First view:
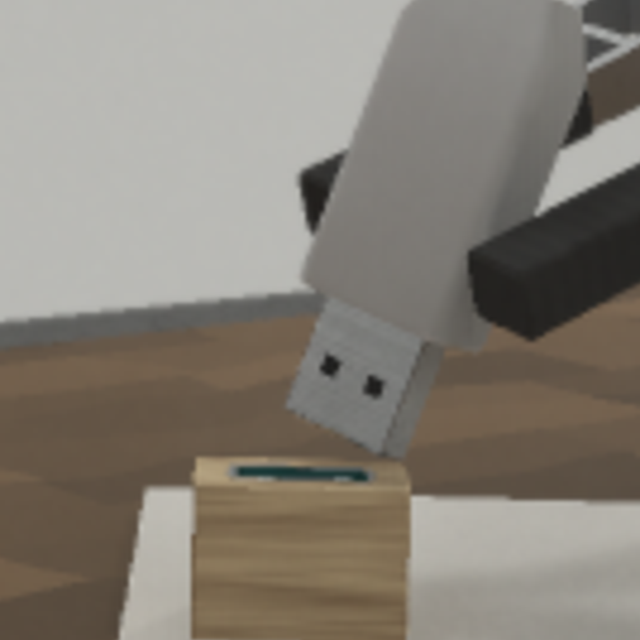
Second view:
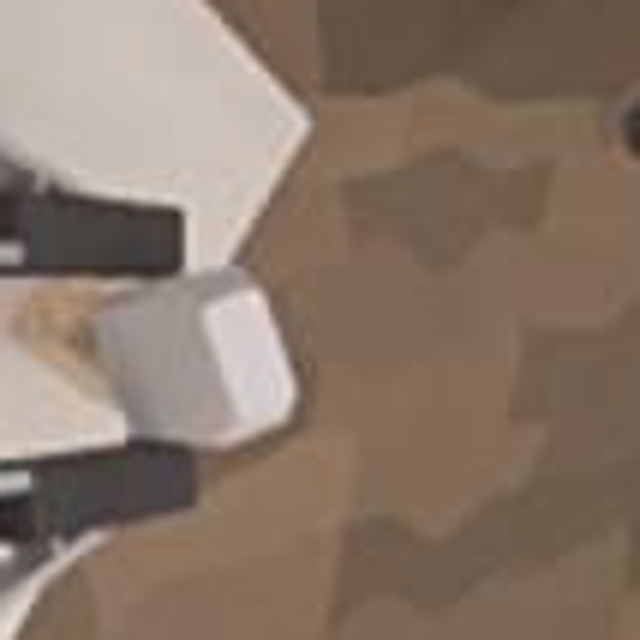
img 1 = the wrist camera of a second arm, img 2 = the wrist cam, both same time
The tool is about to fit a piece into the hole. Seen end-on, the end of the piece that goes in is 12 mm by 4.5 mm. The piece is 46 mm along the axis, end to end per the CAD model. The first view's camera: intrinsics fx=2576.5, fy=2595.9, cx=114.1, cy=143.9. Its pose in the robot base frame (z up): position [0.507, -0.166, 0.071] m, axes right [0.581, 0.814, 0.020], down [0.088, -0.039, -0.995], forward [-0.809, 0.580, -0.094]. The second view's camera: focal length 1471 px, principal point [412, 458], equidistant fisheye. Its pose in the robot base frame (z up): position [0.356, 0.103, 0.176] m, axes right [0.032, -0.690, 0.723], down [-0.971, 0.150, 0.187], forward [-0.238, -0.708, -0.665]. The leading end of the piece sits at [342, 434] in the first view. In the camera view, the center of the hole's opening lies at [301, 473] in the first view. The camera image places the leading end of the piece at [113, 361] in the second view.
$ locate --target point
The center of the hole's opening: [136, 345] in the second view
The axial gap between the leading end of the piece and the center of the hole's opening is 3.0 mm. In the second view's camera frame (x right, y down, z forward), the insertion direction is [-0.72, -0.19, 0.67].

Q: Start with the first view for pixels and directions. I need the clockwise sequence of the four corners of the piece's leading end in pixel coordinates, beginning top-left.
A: [282, 408], [306, 411], [404, 460], [380, 457]

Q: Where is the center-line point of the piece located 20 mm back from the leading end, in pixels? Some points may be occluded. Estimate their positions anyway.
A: [418, 239]

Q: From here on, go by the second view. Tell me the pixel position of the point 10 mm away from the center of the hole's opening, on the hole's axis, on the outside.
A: [182, 355]

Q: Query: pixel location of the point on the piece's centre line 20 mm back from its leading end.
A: [164, 358]

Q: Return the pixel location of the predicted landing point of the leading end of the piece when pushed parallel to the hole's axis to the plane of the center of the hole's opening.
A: [100, 358]

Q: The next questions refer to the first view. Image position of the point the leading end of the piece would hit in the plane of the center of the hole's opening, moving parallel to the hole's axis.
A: [341, 464]

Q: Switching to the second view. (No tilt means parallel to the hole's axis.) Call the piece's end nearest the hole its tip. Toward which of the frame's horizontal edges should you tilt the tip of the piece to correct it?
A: Toward the top edge

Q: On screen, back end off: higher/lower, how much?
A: Higher, 5°

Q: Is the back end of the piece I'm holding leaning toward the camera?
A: Yes.

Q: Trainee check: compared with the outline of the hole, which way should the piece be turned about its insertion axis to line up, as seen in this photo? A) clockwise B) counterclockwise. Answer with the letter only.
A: B

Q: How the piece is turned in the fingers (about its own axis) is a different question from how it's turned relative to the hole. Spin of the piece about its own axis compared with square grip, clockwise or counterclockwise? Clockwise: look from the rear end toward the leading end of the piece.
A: counterclockwise

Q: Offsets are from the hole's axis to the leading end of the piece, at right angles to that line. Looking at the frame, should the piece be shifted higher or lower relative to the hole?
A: Higher

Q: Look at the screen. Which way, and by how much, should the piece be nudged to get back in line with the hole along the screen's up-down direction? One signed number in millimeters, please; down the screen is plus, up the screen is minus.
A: -2.7 mm

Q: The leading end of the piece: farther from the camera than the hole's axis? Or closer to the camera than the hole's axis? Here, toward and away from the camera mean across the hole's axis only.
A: closer

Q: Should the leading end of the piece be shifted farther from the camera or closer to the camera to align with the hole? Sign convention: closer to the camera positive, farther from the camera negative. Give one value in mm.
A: -5.4

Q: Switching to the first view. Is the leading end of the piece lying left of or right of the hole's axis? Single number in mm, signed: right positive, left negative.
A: +3.9

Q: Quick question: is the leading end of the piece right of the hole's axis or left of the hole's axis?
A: right
